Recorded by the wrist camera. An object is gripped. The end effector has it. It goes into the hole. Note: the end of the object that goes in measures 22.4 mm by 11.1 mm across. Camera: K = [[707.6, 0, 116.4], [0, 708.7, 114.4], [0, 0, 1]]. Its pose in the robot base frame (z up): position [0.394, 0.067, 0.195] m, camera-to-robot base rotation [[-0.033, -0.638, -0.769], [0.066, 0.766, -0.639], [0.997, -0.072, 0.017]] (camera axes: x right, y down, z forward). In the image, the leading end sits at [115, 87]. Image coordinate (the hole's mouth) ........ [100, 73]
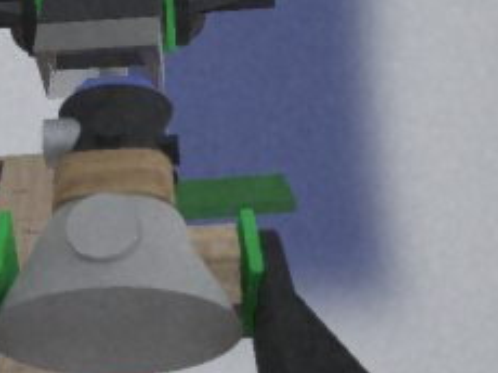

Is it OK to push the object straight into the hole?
Not yet. Swing the object's back end 2° left, pivoting on its leading end. Move the object 4 mm left and 2 mm farther from the camera. Then slide it straight in.
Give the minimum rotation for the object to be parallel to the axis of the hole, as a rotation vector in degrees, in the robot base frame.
[-2, 0, 2]
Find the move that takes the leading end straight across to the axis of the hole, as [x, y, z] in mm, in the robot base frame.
[-1.8, -0.4, -3.9]
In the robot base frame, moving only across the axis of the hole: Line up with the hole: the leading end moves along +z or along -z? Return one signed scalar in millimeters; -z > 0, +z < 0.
4
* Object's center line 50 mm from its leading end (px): [115, 290]
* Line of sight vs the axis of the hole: 47°
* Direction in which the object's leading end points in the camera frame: [0.00, -0.75, 0.66]
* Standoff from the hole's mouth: 6 mm
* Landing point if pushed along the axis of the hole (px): [116, 68]
